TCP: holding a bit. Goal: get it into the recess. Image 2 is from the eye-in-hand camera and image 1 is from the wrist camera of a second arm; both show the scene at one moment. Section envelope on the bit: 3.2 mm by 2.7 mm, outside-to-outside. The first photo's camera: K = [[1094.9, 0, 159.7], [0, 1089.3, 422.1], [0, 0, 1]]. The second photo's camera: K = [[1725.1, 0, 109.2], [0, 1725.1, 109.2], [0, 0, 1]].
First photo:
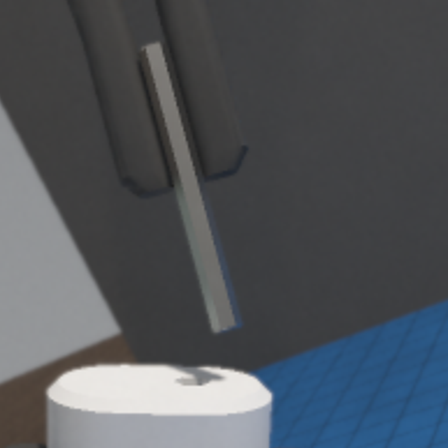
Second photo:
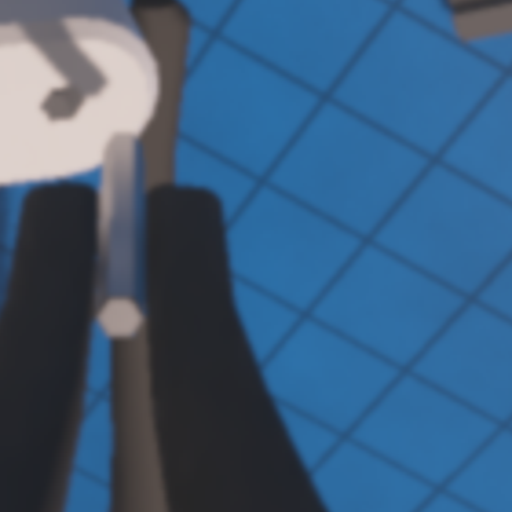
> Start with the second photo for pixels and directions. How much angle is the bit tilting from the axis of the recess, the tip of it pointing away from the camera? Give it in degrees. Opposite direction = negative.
23
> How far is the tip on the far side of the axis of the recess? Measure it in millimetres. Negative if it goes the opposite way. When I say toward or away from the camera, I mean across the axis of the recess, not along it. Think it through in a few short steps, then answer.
The second photo: tip at [123, 147], recess at [62, 103]
The first photo: tip at [228, 330], recess at [191, 381]
Let g be the gap along the axis, d the offset away from the second photo's camera, and s the offset to the right in the second photo
s ≈ 3.1 mm
In the second photo it looks 5.0 mm out along the axis: 0.63 g + 0.77 d - 0.01 s = 5.0
In the first photo it looks 5.4 mm out along the axis: 0.97 g - 0.24 d + 0.1 s = 5.4
Solving: g = 5.7 mm, d = 1.9 mm
Final answer: 1.9
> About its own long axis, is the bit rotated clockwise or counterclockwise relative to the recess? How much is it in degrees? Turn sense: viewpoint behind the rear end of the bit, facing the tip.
Can't tell exactly from this view: probably between 24 degrees clockwise and 5 degrees counterclockwise. I'd look again from closer, or from another side.
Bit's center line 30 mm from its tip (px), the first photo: [154, 54]
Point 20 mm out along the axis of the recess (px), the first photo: [197, 189]
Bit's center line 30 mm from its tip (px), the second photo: [120, 312]
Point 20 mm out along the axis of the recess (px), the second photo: [128, 266]
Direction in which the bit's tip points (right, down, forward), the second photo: [0.01, -0.33, 0.95]
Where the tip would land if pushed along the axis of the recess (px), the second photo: [104, 105]
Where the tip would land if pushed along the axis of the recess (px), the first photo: [226, 383]
